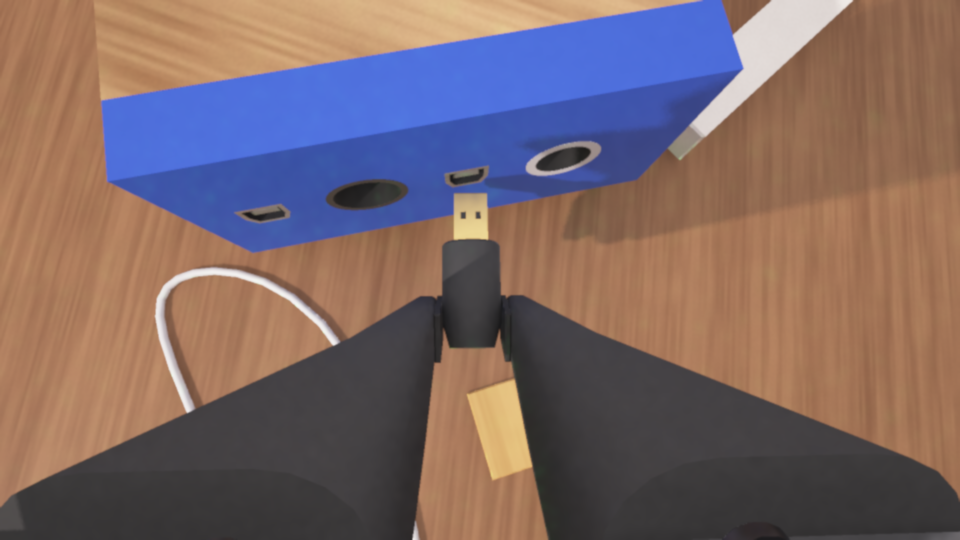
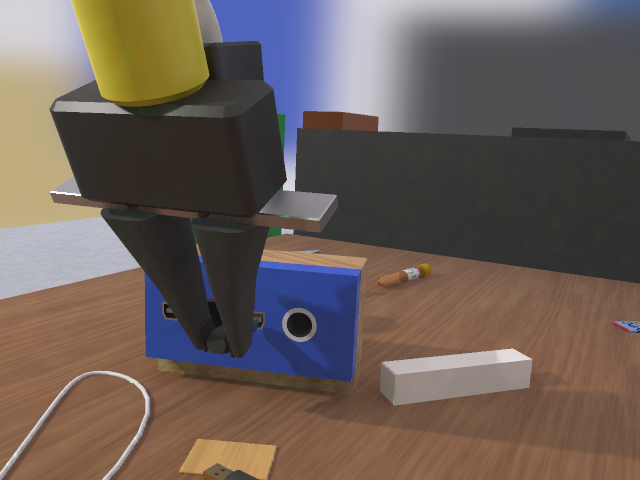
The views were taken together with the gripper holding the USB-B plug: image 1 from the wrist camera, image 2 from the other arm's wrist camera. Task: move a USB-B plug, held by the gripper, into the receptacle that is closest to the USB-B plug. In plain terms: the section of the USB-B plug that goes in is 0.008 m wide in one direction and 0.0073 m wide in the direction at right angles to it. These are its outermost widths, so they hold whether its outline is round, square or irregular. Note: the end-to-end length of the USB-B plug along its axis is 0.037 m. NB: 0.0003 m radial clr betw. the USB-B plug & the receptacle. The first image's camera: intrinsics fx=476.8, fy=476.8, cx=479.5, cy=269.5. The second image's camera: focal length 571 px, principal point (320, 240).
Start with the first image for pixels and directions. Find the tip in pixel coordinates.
(470, 197)

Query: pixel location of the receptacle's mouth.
(466, 177)

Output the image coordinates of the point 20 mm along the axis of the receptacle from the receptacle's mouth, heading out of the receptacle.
(482, 253)

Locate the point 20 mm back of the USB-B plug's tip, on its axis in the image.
(471, 276)

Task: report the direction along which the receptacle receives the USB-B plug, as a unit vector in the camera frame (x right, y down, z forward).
[-0.20, -0.96, 0.17]

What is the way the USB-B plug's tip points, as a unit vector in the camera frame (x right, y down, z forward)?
[-0.02, -0.98, 0.18]

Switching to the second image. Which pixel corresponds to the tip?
(252, 323)

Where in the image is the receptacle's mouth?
(255, 320)

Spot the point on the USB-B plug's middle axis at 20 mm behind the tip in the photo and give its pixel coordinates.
(233, 334)

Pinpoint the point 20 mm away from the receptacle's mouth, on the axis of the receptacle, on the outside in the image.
(244, 331)

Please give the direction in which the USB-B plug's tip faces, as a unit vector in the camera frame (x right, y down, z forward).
[0.36, -0.15, 0.92]

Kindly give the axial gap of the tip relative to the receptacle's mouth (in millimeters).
5.4

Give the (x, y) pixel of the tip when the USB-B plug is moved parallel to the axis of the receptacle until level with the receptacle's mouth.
(255, 320)

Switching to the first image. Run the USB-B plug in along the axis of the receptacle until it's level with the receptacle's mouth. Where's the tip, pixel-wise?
(465, 177)

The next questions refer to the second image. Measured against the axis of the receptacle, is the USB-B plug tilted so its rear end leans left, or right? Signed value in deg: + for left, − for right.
11

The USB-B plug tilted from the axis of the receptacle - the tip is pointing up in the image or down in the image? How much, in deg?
1° down
